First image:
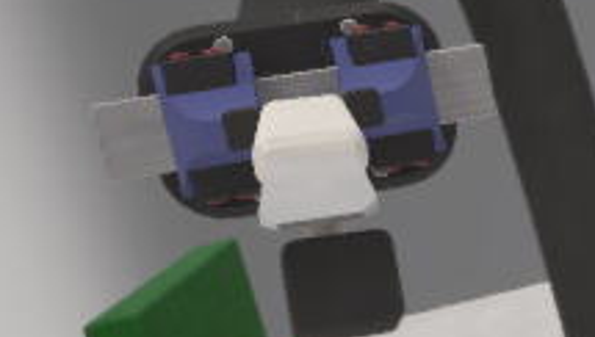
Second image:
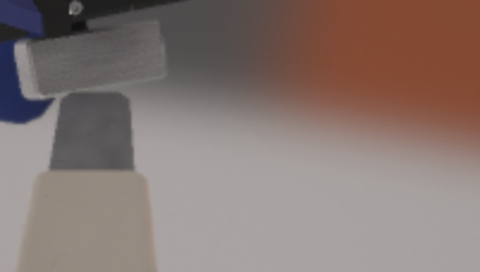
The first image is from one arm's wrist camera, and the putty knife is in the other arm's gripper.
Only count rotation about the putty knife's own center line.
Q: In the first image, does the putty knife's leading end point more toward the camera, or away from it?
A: toward
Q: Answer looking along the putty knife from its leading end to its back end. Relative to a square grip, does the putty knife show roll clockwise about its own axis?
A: yes
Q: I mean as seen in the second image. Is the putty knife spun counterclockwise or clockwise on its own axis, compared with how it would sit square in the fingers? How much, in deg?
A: counterclockwise, 3°
